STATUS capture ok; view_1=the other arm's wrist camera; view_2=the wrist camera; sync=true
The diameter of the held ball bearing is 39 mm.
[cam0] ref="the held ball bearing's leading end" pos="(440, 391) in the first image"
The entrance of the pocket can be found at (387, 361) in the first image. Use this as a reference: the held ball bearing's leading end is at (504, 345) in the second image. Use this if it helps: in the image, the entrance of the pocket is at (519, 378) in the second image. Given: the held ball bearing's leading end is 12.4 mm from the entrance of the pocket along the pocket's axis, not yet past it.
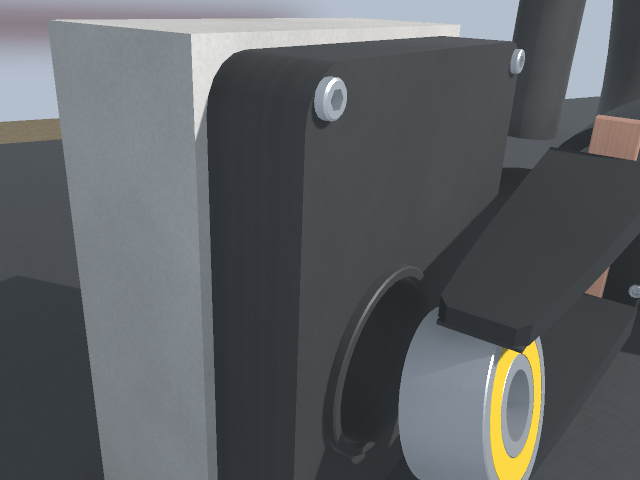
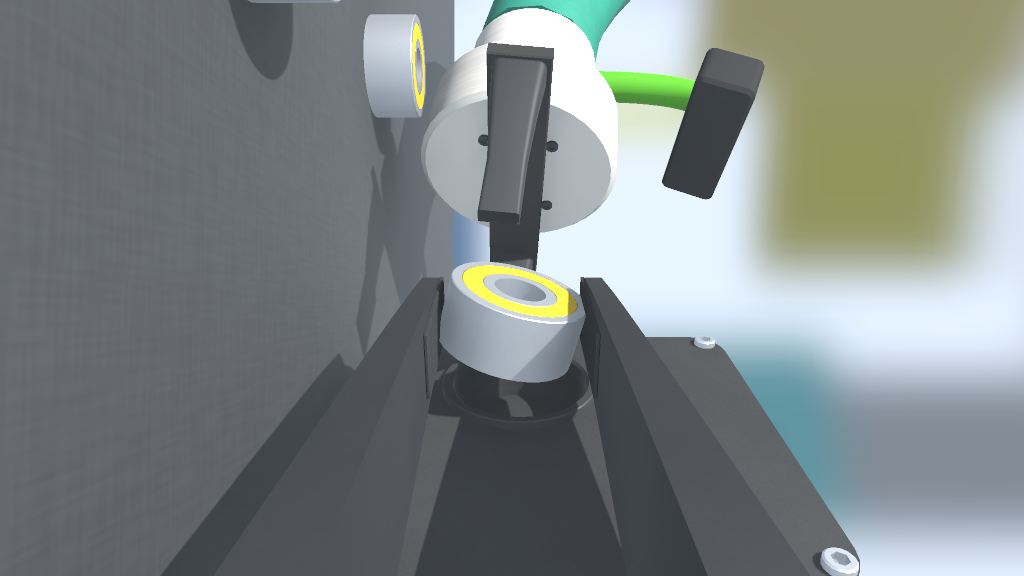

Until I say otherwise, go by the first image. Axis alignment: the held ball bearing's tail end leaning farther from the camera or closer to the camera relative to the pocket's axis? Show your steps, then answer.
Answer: If it were straight, the held ball bearing would be seen about 75° from end-on
It's seen about 66° from end-on
Its tail end leans 75 - 66 = 9° closer to the camera, so its leading end points farther from the camera
Answer: closer
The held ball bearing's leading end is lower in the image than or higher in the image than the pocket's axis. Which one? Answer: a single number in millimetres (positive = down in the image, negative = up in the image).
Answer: 1.9
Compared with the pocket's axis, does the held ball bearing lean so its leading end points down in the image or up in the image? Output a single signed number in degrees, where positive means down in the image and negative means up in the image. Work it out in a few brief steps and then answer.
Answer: Leading end at (440, 391)
10 mm back along its center line: (482, 399)
If it were straight, that would be at (482, 408)
The difference has a component of 9.1 px up in the image
At about 4.64 px/mm, that's 9.1 / 4.64 = 2.0 mm
Its tail end leans asin(2.0 / 10) = 12° that way, so its leading end points down in the image
Answer: 12
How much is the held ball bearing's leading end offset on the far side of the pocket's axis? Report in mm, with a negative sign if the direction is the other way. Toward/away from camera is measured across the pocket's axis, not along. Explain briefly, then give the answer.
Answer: The first image: leading end at (440, 391), pocket at (387, 361)
The second image: leading end at (504, 345), pocket at (519, 378)
Let g be the gap along the axis, d the offset away from the first image's camera, and s the offset downward in the first image
s ≈ 1.9 mm
In the first image it looks 13.3 mm out along the axis: 0.94 g + 0.35 d = 13.3
In the second image it looks 9.3 mm out along the axis: 0.87 g - 0.4 d + 0.29 s = 9.3
Solving: g = 12.3 mm, d = 4.9 mm
Answer: 4.9
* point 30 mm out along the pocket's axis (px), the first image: (516, 412)
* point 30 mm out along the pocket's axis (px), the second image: (520, 284)
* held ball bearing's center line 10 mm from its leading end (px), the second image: (513, 314)
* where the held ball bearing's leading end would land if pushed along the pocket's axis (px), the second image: (504, 383)
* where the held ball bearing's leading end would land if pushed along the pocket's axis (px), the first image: (391, 372)
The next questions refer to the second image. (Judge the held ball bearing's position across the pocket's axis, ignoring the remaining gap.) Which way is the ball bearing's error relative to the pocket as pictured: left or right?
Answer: Left
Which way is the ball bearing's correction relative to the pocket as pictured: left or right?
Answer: Right
